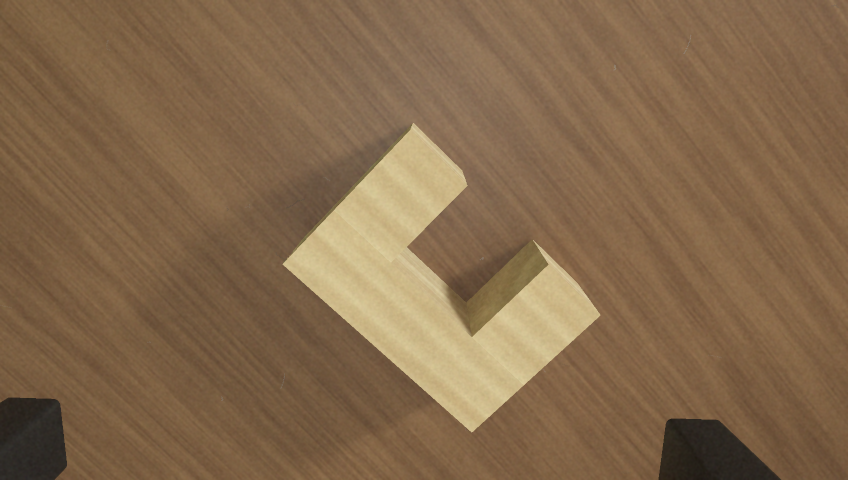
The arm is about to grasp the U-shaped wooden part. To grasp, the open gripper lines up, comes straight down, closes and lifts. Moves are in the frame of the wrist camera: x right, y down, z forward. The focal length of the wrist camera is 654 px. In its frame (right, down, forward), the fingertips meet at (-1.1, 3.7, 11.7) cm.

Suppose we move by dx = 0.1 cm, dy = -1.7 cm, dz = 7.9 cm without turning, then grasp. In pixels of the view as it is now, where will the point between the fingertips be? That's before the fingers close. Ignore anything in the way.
(391, 304)

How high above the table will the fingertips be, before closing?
1.3 cm

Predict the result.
A finger hits the U-shaped wooden part on the way in.

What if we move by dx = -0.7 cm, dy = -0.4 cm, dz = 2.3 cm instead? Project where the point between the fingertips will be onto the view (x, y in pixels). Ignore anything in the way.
(341, 393)

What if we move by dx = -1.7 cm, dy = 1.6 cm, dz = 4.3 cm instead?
(309, 455)
